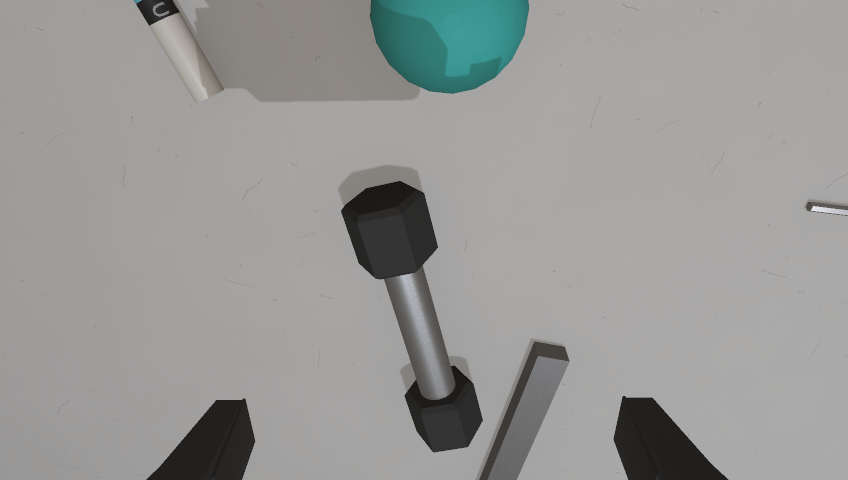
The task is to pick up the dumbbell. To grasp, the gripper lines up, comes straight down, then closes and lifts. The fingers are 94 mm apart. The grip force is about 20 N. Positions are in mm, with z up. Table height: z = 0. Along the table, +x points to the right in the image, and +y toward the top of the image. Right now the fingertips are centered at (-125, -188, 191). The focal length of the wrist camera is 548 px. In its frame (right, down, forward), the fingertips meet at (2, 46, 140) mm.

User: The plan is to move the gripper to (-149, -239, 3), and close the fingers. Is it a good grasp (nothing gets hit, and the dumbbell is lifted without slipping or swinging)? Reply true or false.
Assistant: false
